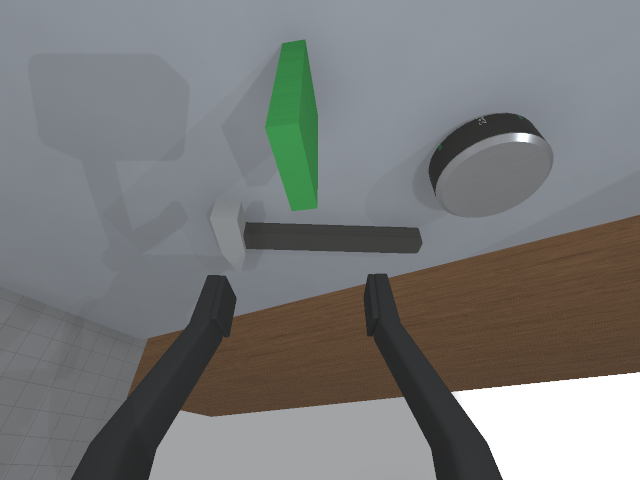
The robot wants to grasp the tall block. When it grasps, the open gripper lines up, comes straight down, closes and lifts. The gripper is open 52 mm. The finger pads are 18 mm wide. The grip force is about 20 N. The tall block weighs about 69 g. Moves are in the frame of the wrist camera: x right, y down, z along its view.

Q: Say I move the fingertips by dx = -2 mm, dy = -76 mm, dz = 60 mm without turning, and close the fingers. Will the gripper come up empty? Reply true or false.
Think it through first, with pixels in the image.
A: Open fingertips: (257, 142) and (346, 140)
Their height above the table: 62 mm
Way in: clear.
The fingers overlap it by 36 mm from their tips.
Width at the pads: 16 mm
Once gripped, the pads press on it head-on.
Weight: about 69 g
Center of mass: (298, 120), 6 mm horizontally from the middle of where it's gripped
The pads can hold that.
Answer: false

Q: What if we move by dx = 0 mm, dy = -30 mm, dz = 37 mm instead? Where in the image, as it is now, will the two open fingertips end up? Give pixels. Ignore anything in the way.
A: (252, 217) and (354, 216)

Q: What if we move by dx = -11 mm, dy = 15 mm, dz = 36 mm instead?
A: (231, 304) and (333, 303)

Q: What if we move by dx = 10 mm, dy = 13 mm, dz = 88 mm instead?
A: (284, 285) and (361, 284)

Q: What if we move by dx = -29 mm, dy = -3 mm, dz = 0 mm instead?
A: (157, 279) and (290, 278)

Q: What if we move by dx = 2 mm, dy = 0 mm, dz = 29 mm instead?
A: (253, 277) and (361, 276)

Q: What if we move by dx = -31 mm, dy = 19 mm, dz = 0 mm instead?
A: (152, 334) and (285, 333)

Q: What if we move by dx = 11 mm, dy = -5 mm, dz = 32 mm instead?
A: (272, 266) and (377, 265)
